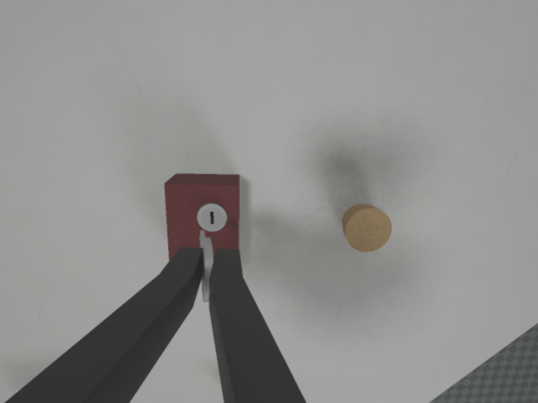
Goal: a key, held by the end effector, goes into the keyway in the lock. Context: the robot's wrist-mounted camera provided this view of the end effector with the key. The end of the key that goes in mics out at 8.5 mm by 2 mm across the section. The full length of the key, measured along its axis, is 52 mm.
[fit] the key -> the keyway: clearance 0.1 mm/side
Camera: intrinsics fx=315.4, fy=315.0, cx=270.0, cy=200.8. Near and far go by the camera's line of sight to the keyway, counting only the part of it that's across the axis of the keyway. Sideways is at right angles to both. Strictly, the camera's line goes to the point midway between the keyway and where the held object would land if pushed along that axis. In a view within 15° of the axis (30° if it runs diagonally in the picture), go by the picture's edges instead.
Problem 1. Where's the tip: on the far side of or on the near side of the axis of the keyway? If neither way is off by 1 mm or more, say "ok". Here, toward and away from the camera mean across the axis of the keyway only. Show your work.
Tip at (201, 236), keyway at (212, 217)
Gap along the axis ≈ 42.1 mm
Pushed straight in, it lands at (211, 211)
Its miss has a component of 5.3 px to the near side
Scale that way ≈ 1.46 px/mm
Offset = 5.3 / 1.46 = 3.6 mm
Final answer: Near side

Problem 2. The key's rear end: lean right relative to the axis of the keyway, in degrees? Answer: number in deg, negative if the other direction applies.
9

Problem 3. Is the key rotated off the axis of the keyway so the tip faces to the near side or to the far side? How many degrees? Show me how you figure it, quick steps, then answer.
Tip at (201, 236)
50 mm back along its center line: (208, 279)
If it were straight, that would be at (181, 288)
The difference has a component of 15.6 px to the near side
At about 2.43 px/mm, that's 15.6 / 2.43 = 6.4 mm
Its rear end leans asin(6.4 / 50) = 7° that way, so its tip points to the far side
Final answer: 7° to the far side

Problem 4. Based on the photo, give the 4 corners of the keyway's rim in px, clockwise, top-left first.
(210, 211), (213, 211), (213, 224), (210, 224)

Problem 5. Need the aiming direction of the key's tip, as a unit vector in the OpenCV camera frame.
[-0.25, -0.21, 0.94]

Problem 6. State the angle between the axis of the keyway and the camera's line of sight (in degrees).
20

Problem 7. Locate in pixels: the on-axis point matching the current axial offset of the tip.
(202, 243)

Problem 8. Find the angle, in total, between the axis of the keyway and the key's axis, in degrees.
12
